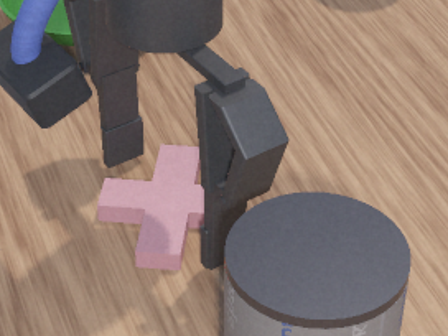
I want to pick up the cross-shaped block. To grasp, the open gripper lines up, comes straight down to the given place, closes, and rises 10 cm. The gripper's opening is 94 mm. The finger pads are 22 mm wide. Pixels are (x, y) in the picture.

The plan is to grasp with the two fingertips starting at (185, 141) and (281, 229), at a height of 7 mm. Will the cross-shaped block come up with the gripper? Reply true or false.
false
